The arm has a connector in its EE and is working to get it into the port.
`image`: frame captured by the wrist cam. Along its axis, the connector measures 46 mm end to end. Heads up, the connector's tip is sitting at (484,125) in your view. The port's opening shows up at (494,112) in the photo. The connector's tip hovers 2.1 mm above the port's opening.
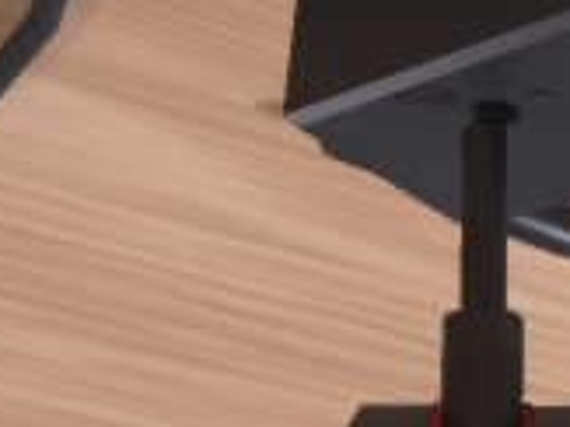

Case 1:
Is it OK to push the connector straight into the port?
No. Tilt the connector's tail end 4 deg left and 5 deg toward the camera, pivoting on its leading end. Move the connector 0.8 mm right and 1.2 mm away from the camera. Then guide it straight in.
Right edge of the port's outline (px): (521,114)
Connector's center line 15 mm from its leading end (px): (483,286)
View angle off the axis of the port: 61 deg
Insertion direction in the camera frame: [0.09, -0.94, 0.34]
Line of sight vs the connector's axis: 66 deg
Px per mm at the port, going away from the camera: 5.5
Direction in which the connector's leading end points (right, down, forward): [0.02, -0.97, 0.26]
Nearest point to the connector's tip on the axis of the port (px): (493,132)
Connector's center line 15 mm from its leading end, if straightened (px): (472,280)
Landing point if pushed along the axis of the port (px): (486,105)
